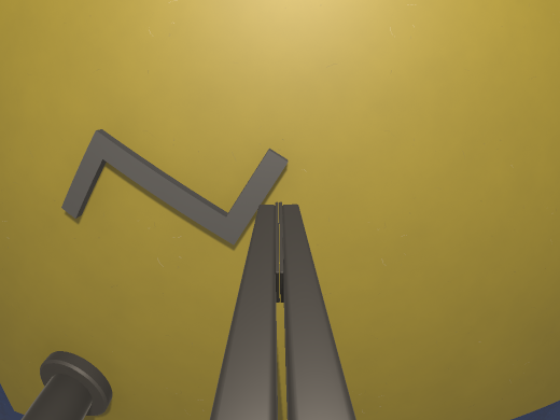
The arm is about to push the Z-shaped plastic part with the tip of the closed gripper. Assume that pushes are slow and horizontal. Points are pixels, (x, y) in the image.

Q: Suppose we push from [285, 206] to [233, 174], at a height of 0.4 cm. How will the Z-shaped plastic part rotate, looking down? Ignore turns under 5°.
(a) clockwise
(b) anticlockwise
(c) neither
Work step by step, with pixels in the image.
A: In the image, it goes mostly left.
The center of mass is at [163, 186].
The push's line passes above the center of mass.
Pushing left, above the center of mass, turns it counterclockwise.
Answer: b
